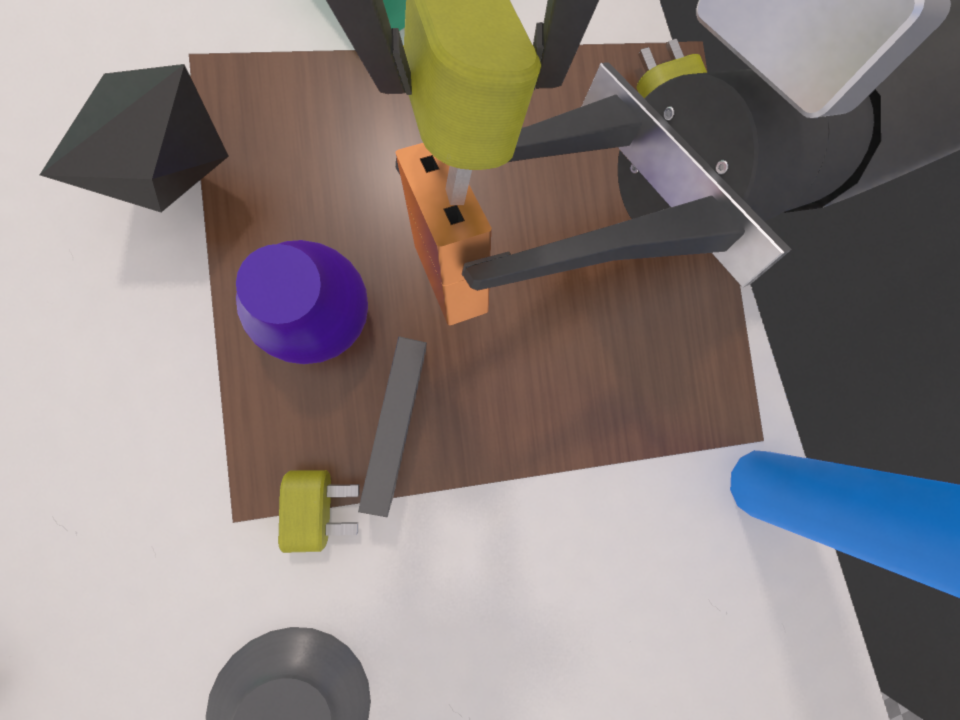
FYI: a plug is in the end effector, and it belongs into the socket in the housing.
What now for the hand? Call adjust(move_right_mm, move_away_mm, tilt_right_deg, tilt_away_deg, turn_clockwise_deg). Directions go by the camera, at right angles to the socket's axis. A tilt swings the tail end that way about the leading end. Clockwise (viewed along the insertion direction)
adjust(-1.9, -2.4, -12, -3, -7)
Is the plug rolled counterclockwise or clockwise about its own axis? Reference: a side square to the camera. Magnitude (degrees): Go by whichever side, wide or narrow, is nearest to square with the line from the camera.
Counterclockwise, 19°
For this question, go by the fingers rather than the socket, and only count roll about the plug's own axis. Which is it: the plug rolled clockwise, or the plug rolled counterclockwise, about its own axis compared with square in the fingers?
Counterclockwise
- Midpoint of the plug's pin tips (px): (446, 171)
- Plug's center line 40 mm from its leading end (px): (472, 20)
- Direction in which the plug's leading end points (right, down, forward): [-0.21, 0.46, 0.86]
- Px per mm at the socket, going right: 3.3
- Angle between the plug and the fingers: 34°
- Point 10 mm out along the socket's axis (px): (438, 161)
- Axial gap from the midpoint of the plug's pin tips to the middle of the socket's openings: 4.2 mm
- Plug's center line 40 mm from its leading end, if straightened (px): (433, 22)
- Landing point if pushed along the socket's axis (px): (446, 182)
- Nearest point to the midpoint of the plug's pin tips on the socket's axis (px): (440, 177)
